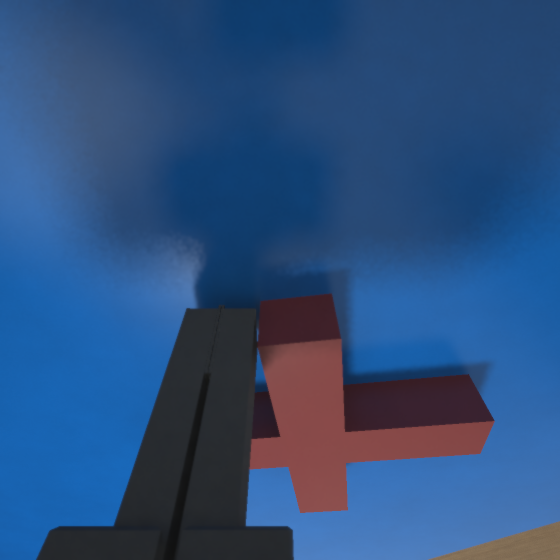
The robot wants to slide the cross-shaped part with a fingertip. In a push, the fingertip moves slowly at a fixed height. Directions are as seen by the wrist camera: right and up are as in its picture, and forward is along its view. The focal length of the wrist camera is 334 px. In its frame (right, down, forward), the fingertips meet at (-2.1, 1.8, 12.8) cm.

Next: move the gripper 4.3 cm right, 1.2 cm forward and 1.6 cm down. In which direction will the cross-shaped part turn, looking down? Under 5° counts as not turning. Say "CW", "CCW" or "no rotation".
CW
